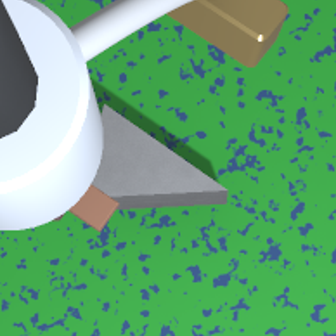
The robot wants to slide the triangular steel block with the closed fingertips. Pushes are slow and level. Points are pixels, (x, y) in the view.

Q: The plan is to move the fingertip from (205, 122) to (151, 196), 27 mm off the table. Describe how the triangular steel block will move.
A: It slides, and turns clockwise by about 40° (seen from above).
